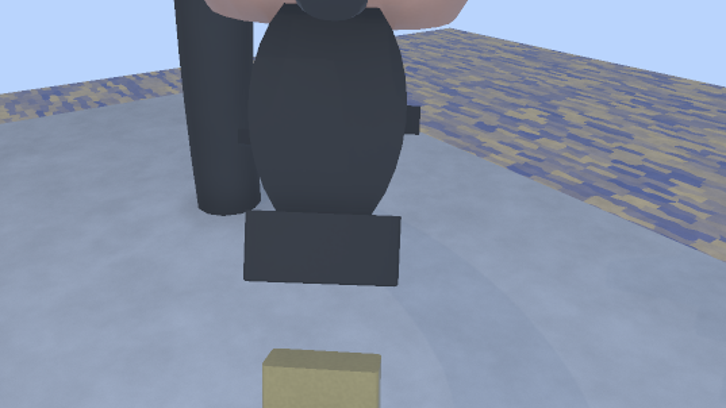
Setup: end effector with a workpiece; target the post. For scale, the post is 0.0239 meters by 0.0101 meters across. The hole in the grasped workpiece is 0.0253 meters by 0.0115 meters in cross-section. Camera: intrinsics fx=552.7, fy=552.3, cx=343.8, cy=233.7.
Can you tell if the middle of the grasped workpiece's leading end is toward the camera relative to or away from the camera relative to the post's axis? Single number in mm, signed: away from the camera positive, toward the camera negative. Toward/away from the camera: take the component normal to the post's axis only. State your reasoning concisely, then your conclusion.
Leading end at [321, 279], post at [322, 359]
Gap along the axis ≈ 18.2 mm
Pushed straight on, it lands at [321, 366]
Its miss has a component of 7.1 px toward the camera
Scale that way ≈ 1.89 px/mm
Offset = 7.1 / 1.89 = 3.8 mm
Answer: -3.8
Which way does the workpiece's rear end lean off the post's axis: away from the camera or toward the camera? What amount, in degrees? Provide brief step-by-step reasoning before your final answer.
If it were straight, the workpiece would be seen about 76° from end-on
It's seen about 83° from end-on
Its rear end leans 83 - 76 = 7° away from the camera, so its leading end points toward the camera
Answer: away, 7 deg
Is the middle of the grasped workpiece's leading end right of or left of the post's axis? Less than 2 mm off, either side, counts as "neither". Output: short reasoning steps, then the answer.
Leading end at [321, 279], post at [322, 359]
Gap along the axis ≈ 18.2 mm
Pushed straight on, it lands at [321, 366]
Its miss has a component of 1.9 px left
Scale that way ≈ 4.88 px/mm
Offset = 1.9 / 4.88 = 0.4 mm
Answer: neither
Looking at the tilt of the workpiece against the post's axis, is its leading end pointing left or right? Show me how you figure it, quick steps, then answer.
Leading end at [321, 279]
30 mm back along its center line: [327, 125]
If it were straight, that would be at [322, 123]
The difference has a component of 5.4 px right
At about 5.24 px/mm, that's 5.4 / 5.24 = 1.0 mm
Its rear end leans asin(1.0 / 30) = 2° that way, so its leading end points left
Answer: left
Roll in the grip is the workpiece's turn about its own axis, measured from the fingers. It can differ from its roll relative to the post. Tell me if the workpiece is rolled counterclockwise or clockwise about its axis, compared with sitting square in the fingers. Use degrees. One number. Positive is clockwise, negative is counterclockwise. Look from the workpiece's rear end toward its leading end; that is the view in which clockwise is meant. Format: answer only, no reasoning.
-3
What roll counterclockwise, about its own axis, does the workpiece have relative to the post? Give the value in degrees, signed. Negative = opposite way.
8
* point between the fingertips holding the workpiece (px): [335, 77]
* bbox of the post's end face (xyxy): [260, 347, 381, 372]
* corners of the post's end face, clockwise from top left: [273, 347], [381, 354], [378, 372], [260, 365]
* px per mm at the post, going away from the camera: 1.8
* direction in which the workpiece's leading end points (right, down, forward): [-0.04, 1.00, 0.04]
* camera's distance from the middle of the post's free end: 11.8 cm
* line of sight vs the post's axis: 68 deg
